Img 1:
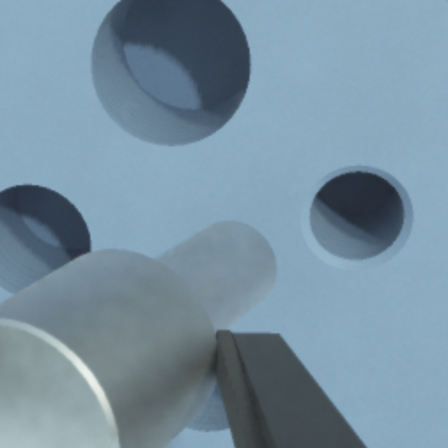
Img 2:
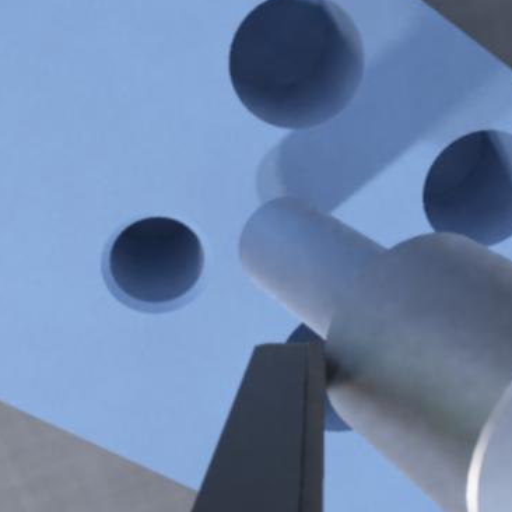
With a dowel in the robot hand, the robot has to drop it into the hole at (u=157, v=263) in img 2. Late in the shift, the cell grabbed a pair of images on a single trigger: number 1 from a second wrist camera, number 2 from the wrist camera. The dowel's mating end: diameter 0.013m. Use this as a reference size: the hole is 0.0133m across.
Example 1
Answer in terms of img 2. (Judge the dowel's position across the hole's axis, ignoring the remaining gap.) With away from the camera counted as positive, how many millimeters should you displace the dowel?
2 mm
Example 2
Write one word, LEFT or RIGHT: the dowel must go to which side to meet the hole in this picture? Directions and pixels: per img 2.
LEFT
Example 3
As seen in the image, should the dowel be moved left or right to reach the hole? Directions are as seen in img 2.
Left
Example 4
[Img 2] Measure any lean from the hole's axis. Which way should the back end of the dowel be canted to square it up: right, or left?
It should be canted left.
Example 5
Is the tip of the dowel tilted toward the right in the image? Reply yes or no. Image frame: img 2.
no
